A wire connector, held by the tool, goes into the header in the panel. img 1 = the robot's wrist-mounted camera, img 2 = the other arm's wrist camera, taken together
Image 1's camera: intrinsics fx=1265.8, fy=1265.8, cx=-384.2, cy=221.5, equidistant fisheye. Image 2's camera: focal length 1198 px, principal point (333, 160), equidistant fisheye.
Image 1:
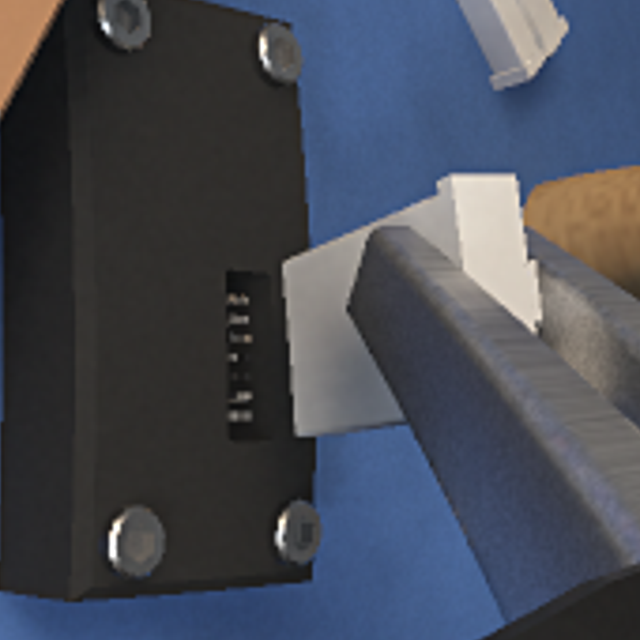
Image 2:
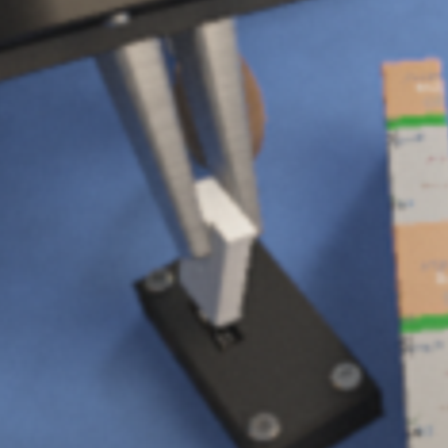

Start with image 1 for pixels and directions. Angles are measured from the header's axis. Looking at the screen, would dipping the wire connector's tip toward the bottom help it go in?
No

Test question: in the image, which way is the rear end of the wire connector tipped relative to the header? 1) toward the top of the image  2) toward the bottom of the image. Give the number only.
1

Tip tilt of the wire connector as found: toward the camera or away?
As found, the tip is tilted 16° away from the camera.

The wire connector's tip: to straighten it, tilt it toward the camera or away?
Toward, by 16°.
